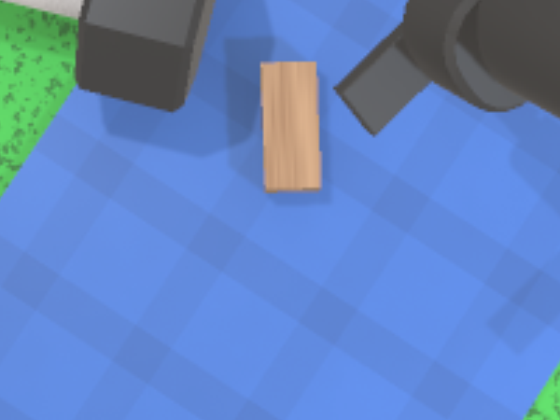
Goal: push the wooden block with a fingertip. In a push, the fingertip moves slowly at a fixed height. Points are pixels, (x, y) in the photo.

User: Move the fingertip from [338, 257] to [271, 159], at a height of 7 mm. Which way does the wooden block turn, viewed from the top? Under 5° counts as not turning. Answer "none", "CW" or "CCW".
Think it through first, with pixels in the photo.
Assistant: In the photo, it goes mostly up.
The center of mass is at [290, 127].
The push's line passes left of the center of mass.
Pushing up, left of the center of mass, turns it clockwise.
Answer: CW
